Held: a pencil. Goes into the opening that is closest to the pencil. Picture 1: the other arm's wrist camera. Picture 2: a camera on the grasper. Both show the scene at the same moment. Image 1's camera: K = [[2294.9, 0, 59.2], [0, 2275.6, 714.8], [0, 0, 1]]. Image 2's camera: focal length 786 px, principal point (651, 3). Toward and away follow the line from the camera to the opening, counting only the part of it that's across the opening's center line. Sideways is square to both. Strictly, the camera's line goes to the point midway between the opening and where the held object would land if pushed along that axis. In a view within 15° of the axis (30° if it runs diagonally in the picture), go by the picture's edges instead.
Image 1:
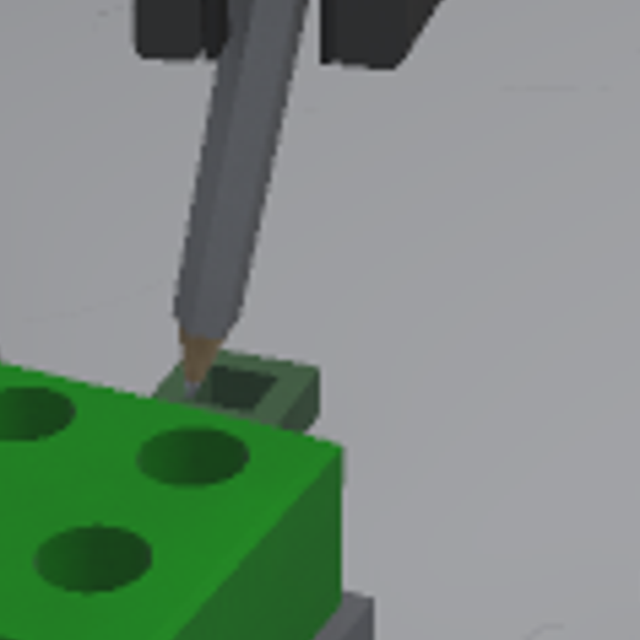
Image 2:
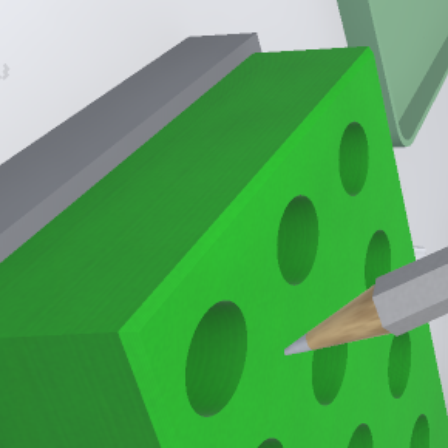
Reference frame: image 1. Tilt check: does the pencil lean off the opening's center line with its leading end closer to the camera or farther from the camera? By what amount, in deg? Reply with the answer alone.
Farther, 19°
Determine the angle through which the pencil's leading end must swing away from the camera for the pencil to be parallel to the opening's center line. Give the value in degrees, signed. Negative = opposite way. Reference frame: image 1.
-19
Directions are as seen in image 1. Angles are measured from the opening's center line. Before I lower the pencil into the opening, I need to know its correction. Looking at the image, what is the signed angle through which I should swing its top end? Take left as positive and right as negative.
9°
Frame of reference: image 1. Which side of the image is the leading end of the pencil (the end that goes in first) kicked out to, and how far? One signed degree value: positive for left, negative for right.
9°
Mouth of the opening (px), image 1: (192, 456)
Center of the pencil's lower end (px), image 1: (190, 395)
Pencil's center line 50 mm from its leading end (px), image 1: (246, 110)
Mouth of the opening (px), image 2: (218, 357)
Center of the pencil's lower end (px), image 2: (285, 352)
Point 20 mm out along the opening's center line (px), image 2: (354, 350)
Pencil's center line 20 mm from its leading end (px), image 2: (415, 294)
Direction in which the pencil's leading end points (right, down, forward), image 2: [-0.92, 0.39, -0.07]
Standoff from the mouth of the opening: 10 mm
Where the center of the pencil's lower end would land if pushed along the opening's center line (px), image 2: (219, 355)
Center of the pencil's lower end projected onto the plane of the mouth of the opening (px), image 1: (191, 457)
